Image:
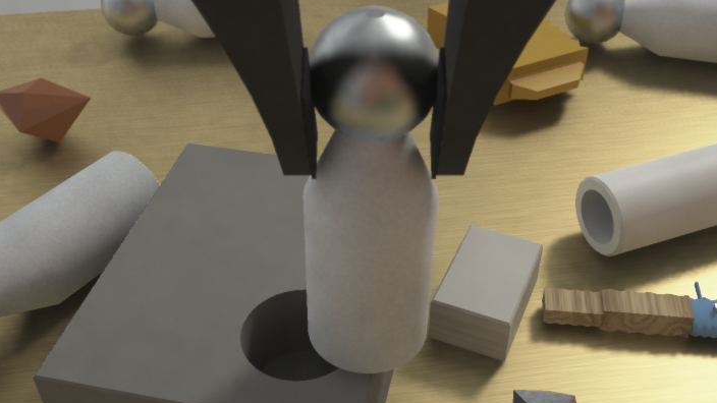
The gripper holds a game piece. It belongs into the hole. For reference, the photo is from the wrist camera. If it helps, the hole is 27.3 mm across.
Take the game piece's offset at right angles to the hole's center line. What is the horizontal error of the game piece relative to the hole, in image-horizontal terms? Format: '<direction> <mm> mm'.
right 15.3 mm
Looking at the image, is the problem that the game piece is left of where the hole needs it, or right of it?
It's right of it.
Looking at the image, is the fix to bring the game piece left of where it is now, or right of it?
The fix is to bring it left.
